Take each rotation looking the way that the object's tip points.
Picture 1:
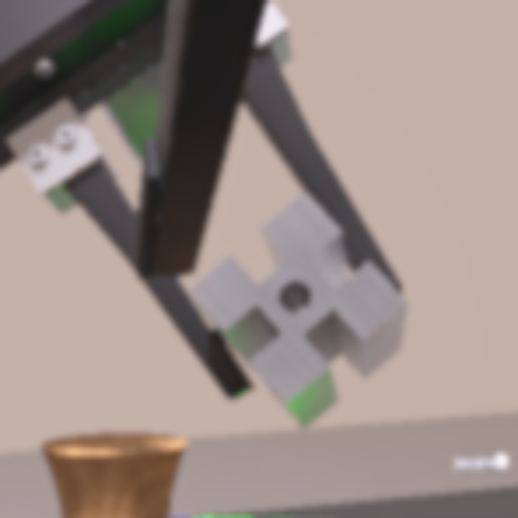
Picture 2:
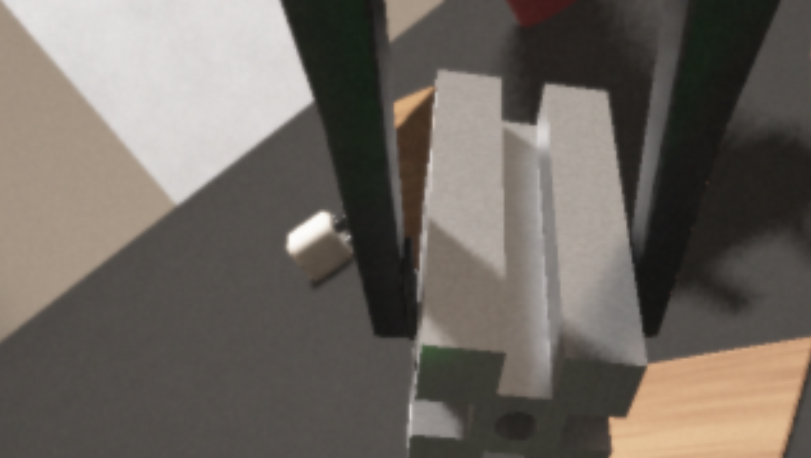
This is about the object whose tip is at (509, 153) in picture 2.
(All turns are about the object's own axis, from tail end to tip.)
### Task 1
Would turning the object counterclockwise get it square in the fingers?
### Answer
Yes
